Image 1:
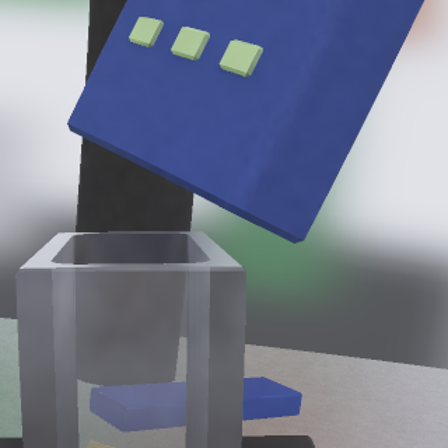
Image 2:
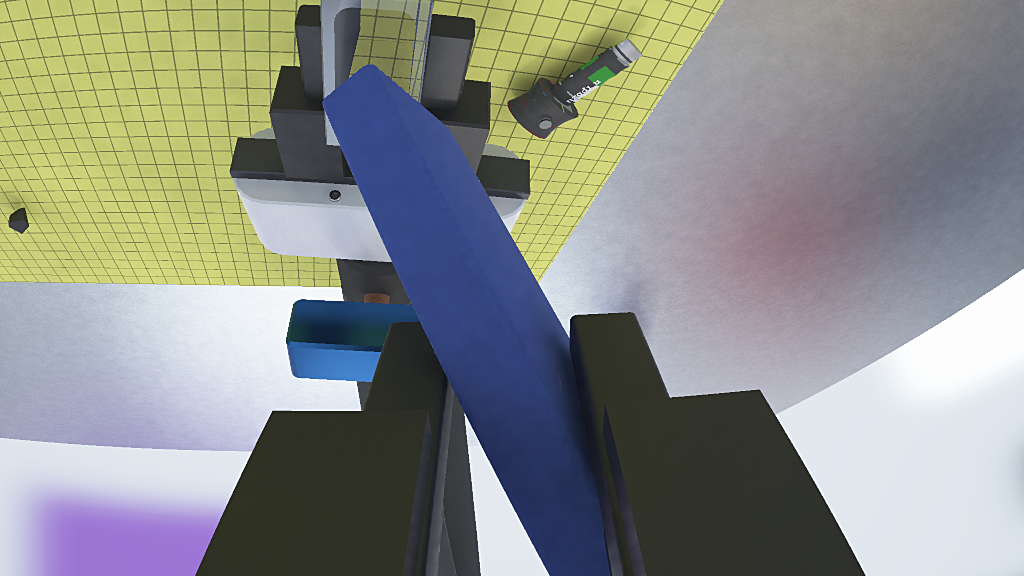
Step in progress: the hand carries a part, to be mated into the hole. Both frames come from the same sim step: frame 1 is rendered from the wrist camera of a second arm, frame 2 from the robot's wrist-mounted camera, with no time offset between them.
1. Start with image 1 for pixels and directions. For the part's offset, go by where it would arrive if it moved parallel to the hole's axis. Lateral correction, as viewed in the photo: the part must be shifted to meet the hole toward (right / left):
Left

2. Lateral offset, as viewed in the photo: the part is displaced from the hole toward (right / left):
Right

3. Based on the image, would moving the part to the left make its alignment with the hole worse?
No

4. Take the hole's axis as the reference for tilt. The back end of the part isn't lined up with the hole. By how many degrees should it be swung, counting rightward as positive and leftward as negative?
-26°

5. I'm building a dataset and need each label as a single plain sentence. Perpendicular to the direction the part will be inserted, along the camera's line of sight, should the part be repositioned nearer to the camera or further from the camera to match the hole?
It should be repositioned further from the camera.

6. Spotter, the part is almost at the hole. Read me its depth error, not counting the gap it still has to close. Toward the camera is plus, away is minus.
+2.5 mm

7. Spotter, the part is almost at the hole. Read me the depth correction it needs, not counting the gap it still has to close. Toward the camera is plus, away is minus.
-2.5 mm
